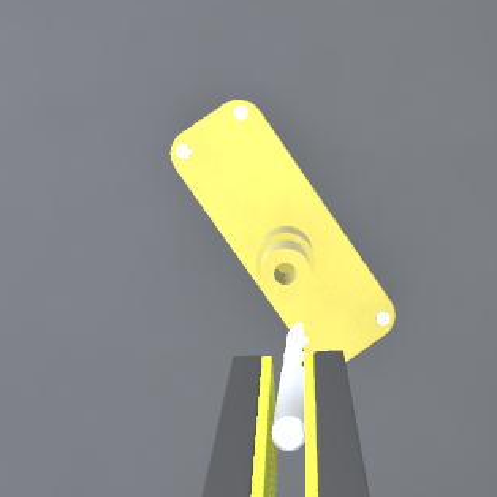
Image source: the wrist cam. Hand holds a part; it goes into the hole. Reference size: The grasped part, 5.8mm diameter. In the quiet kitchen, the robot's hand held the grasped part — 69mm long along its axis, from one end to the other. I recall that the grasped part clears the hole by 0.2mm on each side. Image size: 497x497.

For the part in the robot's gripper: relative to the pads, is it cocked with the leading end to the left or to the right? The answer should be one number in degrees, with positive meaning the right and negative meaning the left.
0
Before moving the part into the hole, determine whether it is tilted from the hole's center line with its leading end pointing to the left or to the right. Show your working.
Leading end at (298, 332)
50 mm back along its center line: (292, 395)
If it were straight, that would be at (303, 406)
The difference has a component of 10.5 px to the left
At about 5.2 px/mm, that's 10.5 / 5.2 = 2.0 mm
Its back end leans asin(2.0 / 50) = 2° that way, so its leading end points to the right
Final answer: Right
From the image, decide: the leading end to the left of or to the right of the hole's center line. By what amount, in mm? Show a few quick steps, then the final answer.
Leading end at (298, 332), hole at (285, 273)
Gap along the axis ≈ 3.4 mm
Pushed straight in, it lands at (298, 329)
Its miss has a component of 12.6 px to the right
Scale that way ≈ 3.64 px/mm
Offset = 12.6 / 3.64 = 3.5 mm
Final answer: Right, 3.5 mm
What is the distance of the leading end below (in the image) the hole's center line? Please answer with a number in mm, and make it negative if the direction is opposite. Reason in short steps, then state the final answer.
Leading end at (298, 332), hole at (285, 273)
Gap along the axis ≈ 3.4 mm
Pushed straight in, it lands at (298, 329)
Its miss has a component of 55.5 px toward the bottom of the picture
Scale that way ≈ 3.59 px/mm
Offset = 55.5 / 3.59 = 15.5 mm
Final answer: 15.5
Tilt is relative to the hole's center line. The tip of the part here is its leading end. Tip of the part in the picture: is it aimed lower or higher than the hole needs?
lower
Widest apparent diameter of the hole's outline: 23 px
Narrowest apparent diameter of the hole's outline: 22 px
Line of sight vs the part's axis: 14 degrees
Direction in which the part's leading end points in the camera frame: [-0.04, -0.01, 1.00]
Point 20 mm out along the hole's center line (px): (285, 289)
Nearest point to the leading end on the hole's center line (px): (285, 276)
